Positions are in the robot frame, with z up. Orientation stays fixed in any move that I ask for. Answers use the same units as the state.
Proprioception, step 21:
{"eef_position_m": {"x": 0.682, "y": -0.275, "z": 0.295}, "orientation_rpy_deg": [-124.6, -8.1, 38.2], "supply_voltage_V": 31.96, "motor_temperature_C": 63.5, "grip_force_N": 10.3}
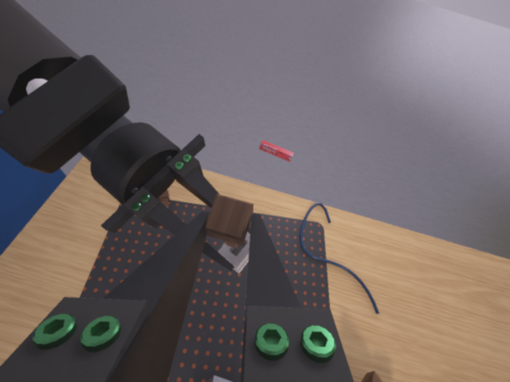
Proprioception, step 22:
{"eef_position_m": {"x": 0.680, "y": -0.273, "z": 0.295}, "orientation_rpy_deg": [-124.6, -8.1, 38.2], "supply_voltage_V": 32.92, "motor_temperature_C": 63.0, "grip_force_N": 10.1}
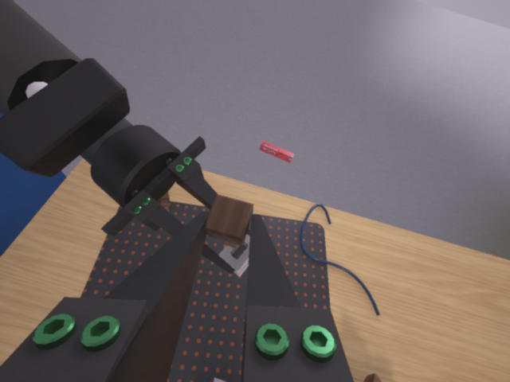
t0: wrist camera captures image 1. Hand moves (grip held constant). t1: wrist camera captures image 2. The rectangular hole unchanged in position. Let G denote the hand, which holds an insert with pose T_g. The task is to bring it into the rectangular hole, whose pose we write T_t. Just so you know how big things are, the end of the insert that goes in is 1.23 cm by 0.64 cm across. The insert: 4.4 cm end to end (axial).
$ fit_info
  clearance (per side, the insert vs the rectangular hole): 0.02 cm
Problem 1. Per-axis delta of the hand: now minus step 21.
{"x": -0.002, "y": 0.002, "z": 0.000}
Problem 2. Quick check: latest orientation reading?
[-124.6, -8.1, 38.2]
